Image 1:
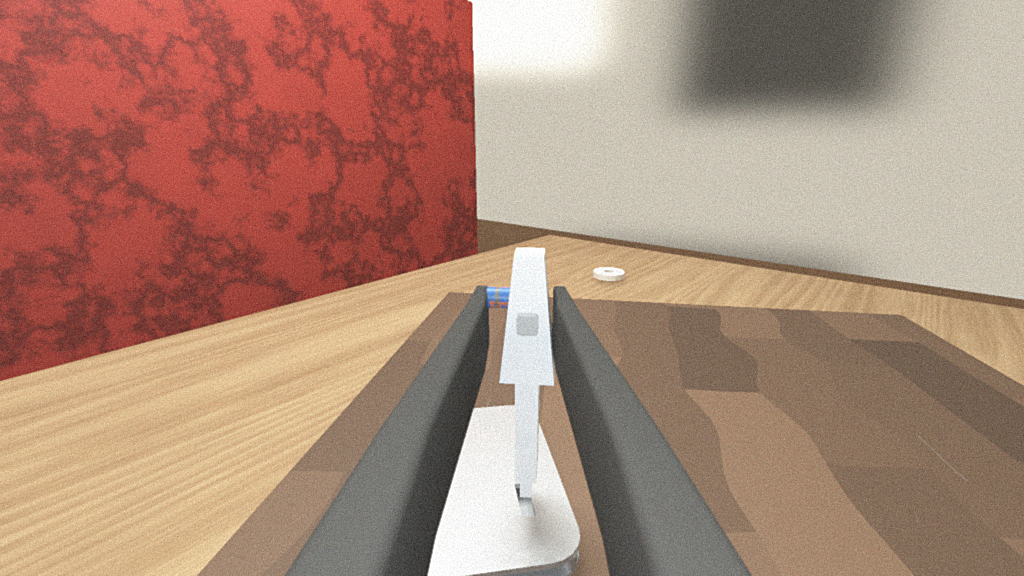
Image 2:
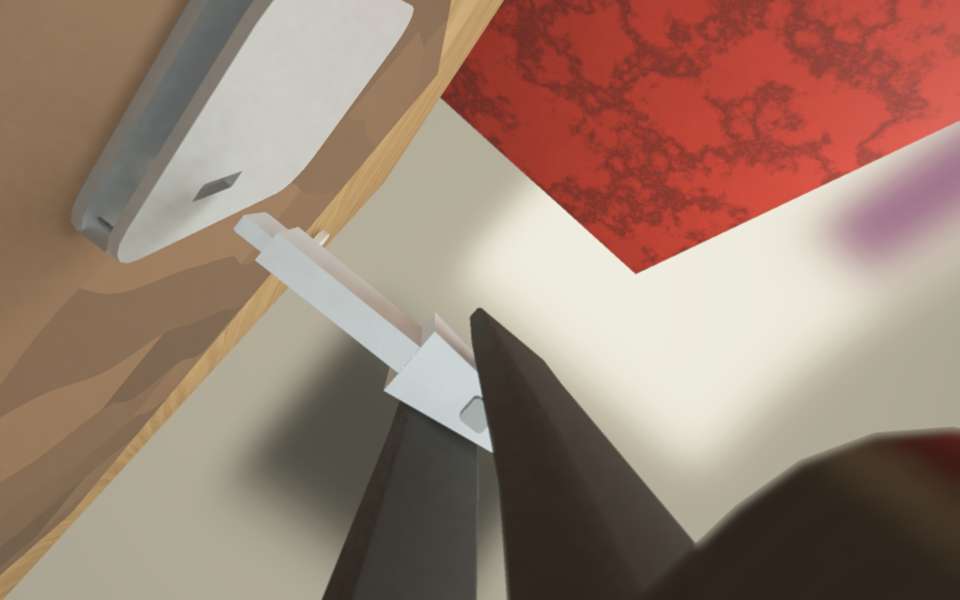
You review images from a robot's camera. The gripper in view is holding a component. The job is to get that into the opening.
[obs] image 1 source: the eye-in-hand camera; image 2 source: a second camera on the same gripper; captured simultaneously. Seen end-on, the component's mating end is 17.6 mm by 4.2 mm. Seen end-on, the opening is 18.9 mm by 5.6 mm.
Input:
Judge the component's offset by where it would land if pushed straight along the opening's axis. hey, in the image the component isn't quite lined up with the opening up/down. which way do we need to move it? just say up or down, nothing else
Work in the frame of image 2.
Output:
up

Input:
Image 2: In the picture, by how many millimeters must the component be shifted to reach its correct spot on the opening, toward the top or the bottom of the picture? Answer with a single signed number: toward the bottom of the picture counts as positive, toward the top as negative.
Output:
-1.6 mm

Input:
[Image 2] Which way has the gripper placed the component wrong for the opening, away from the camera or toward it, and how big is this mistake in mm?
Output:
Toward the camera, 2.7 mm.

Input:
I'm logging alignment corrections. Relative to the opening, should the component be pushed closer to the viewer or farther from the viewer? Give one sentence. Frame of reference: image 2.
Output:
It should be pushed farther from the viewer.
